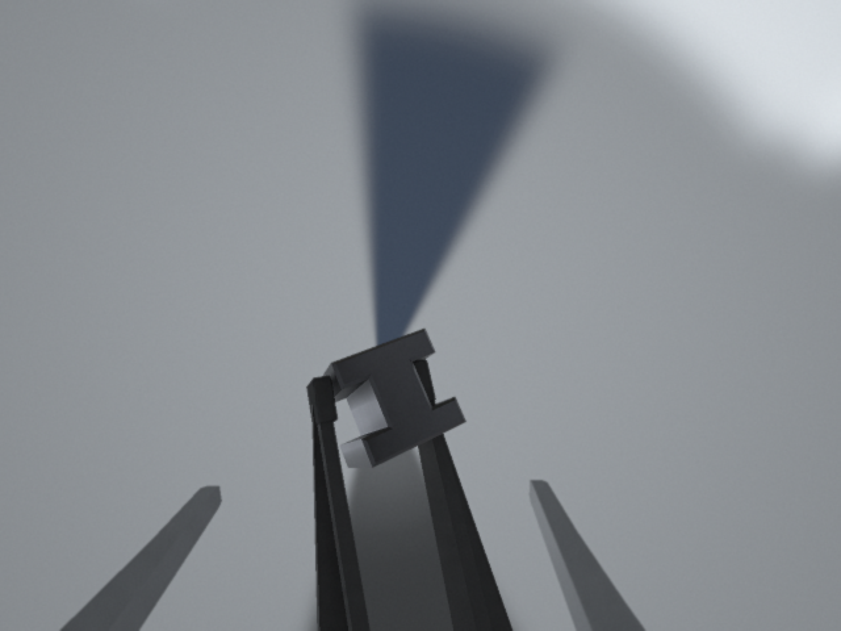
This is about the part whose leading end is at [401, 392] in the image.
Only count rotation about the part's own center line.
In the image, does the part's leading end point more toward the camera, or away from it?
toward
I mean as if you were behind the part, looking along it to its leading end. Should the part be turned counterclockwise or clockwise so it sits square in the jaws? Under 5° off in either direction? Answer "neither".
counterclockwise
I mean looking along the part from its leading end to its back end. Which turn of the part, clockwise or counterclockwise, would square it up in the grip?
clockwise
